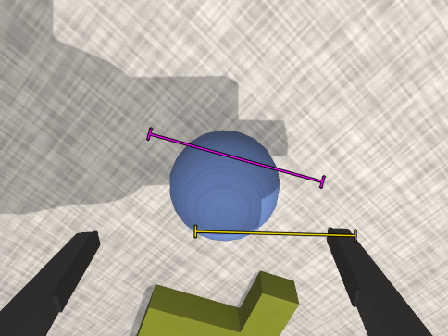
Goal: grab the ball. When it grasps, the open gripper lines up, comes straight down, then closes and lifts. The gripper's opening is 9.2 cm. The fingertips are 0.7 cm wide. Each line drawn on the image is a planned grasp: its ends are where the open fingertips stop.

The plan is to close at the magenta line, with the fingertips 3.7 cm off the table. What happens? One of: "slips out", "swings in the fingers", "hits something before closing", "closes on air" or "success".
slips out
